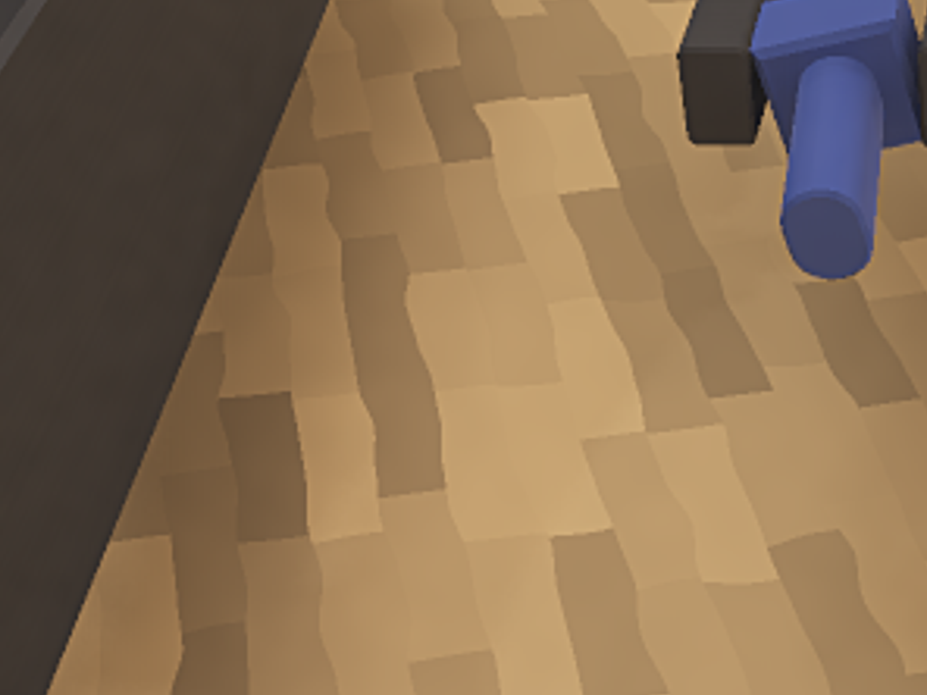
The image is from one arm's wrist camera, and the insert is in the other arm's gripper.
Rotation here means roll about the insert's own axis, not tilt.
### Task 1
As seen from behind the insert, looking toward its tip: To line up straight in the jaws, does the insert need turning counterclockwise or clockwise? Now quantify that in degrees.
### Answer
counterclockwise, 12°
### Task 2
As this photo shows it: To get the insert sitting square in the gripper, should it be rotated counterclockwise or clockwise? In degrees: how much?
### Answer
clockwise, 12°
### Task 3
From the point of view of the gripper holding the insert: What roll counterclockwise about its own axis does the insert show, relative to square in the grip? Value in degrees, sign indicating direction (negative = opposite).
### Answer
-12
